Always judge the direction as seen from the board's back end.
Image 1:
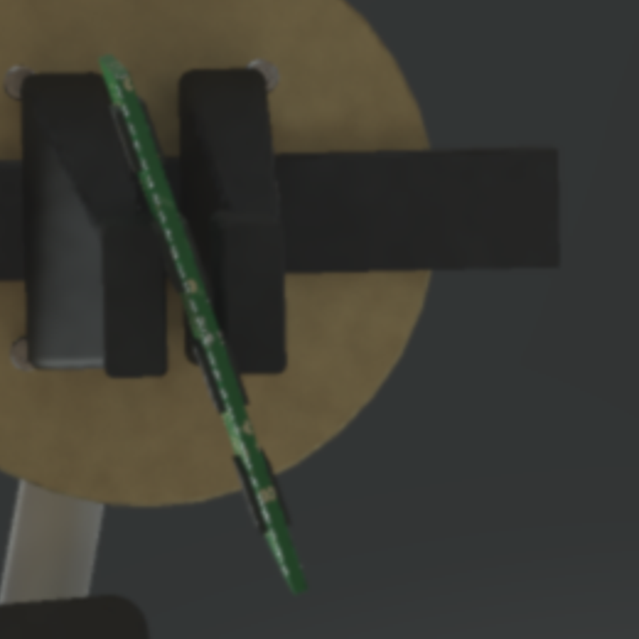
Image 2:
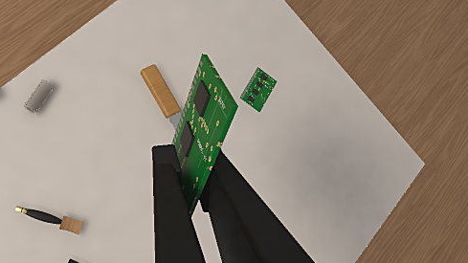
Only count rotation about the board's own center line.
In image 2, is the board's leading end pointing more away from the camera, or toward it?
away

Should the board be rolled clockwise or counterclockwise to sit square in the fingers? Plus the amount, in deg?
counterclockwise, 18°
